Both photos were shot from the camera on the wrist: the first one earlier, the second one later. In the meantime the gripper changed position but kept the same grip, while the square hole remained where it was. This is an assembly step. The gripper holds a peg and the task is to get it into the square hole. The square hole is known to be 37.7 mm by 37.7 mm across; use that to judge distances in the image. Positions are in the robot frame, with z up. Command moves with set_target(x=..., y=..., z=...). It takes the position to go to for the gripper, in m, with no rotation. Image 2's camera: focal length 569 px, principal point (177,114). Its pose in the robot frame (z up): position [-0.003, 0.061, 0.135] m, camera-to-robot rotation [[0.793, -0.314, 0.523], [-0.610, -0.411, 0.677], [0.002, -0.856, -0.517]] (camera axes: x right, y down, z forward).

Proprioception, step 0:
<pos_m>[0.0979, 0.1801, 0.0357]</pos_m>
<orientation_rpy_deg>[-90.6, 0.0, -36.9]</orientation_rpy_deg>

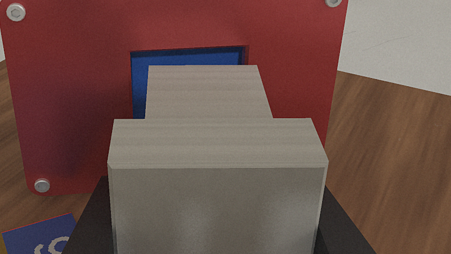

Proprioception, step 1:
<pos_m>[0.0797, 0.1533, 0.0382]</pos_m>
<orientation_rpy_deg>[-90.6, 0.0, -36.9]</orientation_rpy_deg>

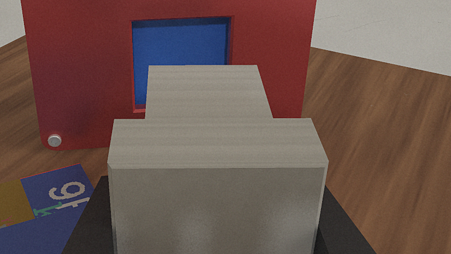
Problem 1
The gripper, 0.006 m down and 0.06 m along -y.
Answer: set_target(x=0.0797, y=0.0933, z=0.0322)
